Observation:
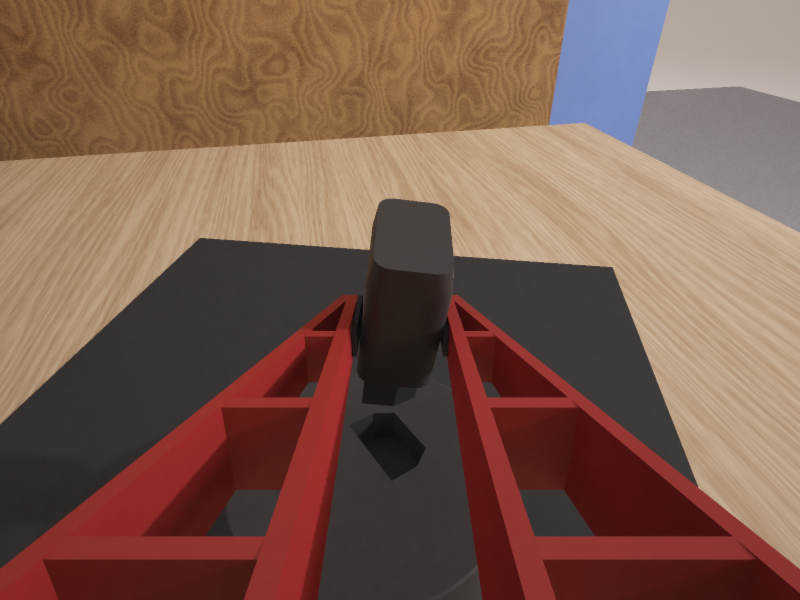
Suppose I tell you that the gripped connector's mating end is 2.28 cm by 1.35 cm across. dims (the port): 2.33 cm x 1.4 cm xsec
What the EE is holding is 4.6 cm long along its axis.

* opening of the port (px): (389,440)
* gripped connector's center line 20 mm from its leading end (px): (399,319)
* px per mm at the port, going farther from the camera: 2.8
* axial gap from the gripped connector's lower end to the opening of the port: 22.7 mm
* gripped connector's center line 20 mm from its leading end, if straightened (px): (388,311)
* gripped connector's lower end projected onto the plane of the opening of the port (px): (391,428)
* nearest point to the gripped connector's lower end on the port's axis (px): (388,383)
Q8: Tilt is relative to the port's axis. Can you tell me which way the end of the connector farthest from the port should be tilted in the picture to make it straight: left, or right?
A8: Left
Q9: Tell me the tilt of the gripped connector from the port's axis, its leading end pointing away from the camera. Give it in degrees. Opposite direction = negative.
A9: 9
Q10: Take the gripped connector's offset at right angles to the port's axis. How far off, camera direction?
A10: 4.5 mm too far from the camera.
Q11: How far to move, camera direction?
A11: 4.5 mm toward the camera.
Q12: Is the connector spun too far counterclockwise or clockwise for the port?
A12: Clockwise
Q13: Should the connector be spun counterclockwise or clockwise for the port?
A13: Counterclockwise
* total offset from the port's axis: 4.5 mm
